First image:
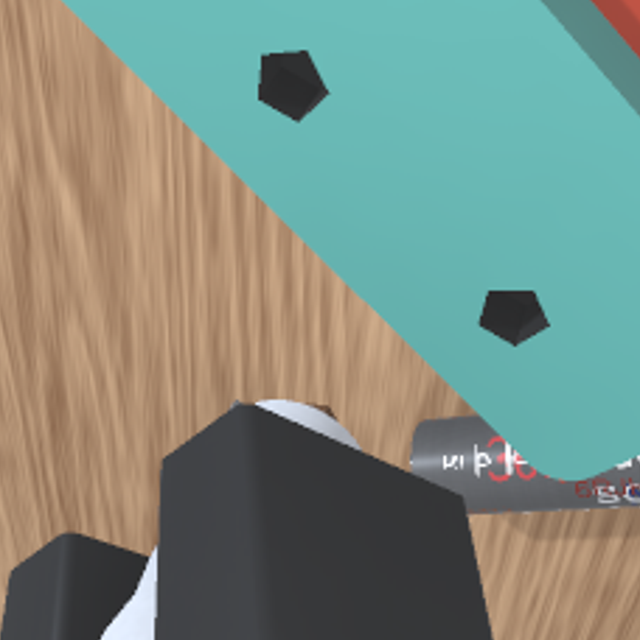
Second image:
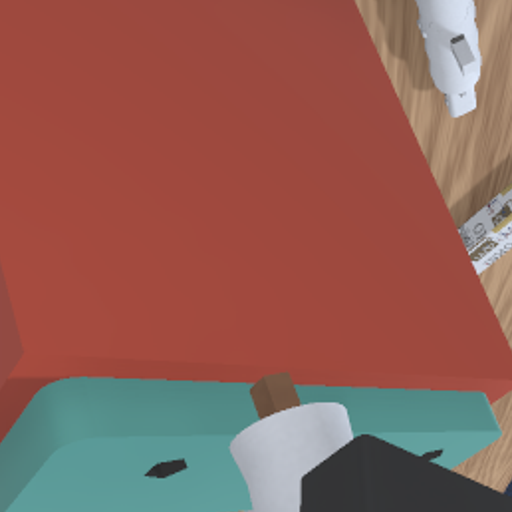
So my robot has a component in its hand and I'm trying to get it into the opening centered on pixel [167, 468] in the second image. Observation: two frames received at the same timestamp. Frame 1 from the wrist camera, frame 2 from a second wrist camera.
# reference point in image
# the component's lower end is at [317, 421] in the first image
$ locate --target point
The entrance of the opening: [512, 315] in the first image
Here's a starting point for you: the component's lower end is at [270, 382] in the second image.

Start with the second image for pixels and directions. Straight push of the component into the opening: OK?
No. Tilt the component's back end 2° to the near side, pivoting on its tip. Move the component 13.9 mm left and 15.7 mm to the far side. Then push it straight in.
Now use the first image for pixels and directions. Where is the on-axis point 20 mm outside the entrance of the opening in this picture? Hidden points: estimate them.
[460, 492]
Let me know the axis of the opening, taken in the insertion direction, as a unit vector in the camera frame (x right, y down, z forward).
[0.34, -0.66, 0.68]
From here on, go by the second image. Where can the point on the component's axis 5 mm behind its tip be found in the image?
[286, 424]
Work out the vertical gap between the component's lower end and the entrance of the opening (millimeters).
0.3
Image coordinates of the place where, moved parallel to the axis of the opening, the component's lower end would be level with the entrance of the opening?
[270, 380]
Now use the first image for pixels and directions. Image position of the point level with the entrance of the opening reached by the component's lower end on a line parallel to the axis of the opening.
[318, 419]
